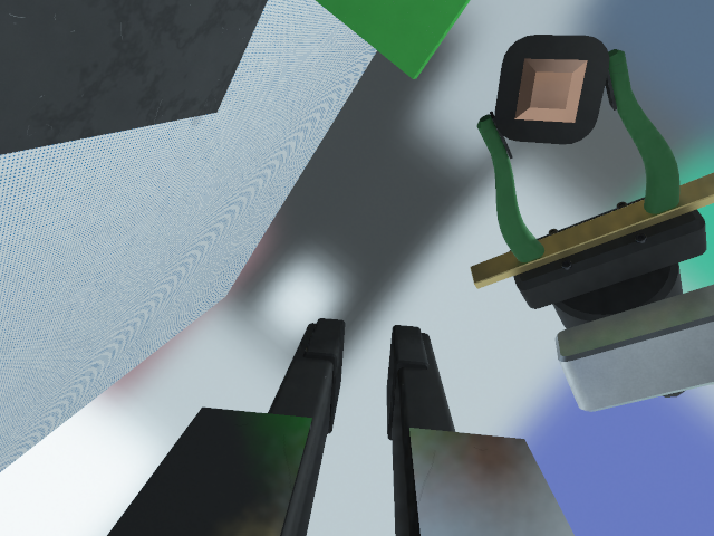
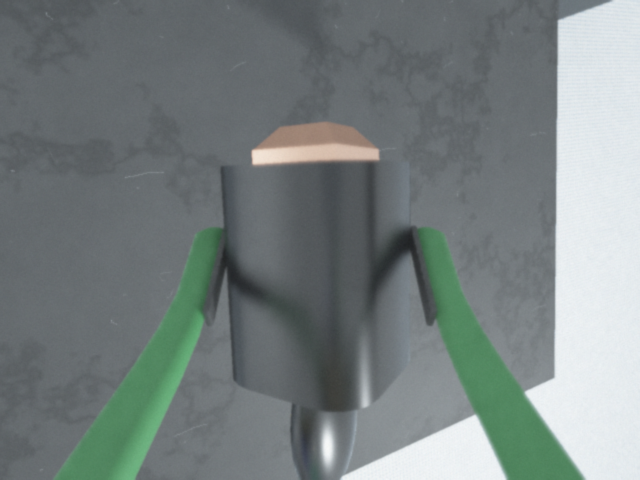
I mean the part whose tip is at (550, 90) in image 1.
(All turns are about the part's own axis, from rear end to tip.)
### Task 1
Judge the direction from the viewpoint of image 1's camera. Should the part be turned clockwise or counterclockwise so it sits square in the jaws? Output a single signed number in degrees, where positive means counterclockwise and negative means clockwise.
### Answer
31

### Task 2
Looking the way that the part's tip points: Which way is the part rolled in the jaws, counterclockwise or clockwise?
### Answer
counterclockwise

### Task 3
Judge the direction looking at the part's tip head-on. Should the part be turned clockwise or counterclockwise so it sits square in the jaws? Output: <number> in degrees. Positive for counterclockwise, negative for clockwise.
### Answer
31
